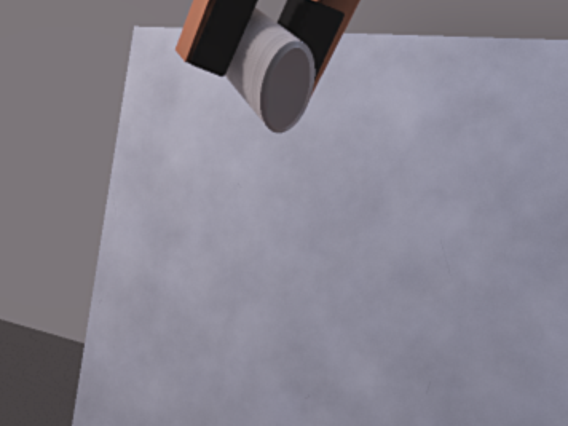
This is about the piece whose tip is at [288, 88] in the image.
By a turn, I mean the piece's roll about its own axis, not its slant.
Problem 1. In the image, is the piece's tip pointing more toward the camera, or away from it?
toward
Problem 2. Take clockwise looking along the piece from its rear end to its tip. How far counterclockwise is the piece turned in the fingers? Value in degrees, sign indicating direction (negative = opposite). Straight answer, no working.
-12
